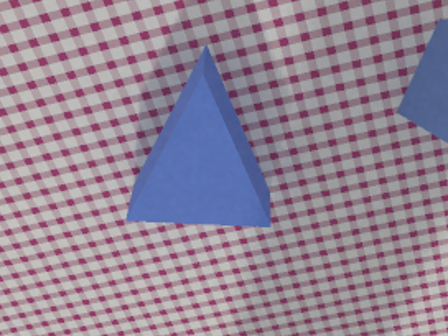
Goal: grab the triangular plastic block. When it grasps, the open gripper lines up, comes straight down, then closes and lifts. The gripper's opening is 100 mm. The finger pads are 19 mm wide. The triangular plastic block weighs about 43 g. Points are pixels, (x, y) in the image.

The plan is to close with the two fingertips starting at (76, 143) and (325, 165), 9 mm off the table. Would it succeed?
Yes
